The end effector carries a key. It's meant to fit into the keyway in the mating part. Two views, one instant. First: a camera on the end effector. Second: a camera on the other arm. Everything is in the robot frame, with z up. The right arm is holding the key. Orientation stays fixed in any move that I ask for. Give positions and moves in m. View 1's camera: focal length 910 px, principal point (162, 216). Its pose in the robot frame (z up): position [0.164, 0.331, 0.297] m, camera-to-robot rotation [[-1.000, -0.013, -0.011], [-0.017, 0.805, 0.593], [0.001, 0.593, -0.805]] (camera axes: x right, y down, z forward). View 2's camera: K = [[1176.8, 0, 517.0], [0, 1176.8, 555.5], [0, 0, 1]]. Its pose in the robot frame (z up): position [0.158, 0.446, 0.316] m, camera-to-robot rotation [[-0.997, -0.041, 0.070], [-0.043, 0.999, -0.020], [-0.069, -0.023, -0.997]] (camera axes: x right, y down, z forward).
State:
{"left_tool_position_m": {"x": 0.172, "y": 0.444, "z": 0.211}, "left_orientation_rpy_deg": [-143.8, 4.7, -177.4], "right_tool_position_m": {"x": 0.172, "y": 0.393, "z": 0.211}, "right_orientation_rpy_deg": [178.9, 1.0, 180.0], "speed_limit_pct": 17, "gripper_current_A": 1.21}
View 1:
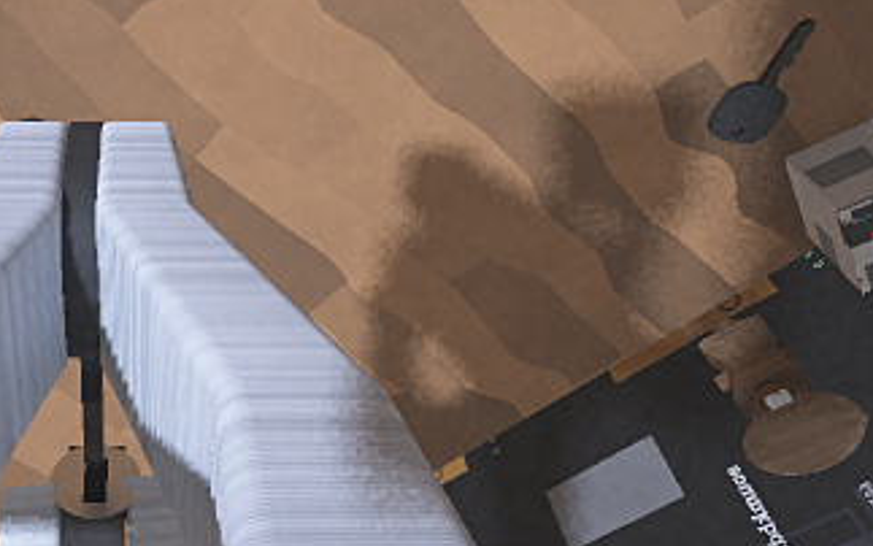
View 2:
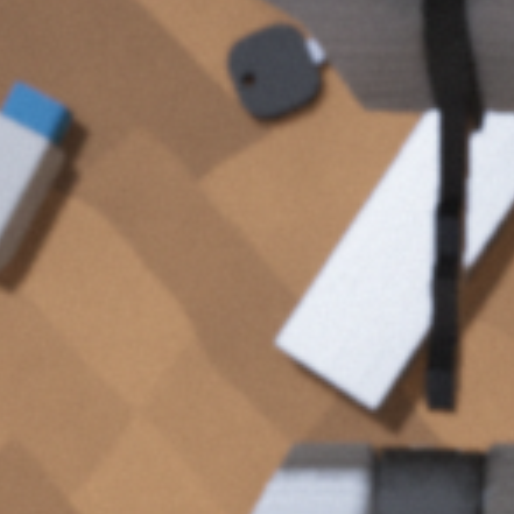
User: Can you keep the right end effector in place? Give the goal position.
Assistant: {"x": 0.172, "y": 0.393, "z": 0.211}
